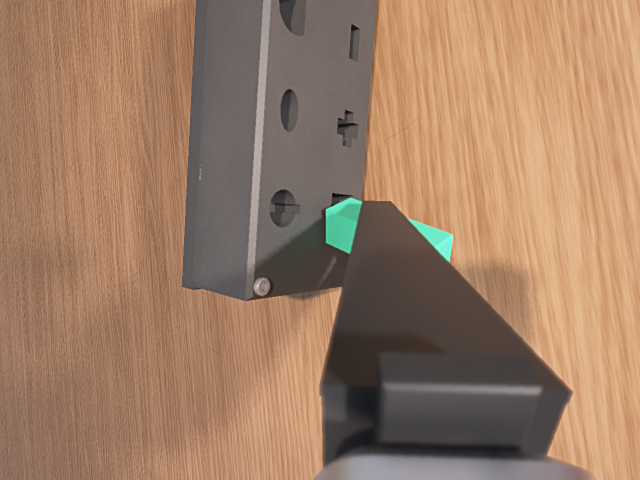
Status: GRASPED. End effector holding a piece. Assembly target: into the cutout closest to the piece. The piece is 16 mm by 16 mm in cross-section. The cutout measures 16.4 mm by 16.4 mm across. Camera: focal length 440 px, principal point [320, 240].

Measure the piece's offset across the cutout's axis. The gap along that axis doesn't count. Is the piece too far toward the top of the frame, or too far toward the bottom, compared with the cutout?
Too far toward the bottom

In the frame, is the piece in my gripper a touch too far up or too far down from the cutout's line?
down

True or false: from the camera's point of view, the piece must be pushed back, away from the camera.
True

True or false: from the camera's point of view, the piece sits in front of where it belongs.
True

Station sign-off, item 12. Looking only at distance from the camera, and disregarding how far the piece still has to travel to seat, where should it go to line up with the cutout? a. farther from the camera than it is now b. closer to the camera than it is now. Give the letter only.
a

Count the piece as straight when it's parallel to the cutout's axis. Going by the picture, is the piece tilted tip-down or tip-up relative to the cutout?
tip-up

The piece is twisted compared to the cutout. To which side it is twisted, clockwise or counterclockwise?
Counterclockwise

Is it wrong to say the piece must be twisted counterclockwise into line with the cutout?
Yes

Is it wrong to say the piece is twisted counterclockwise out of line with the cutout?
No
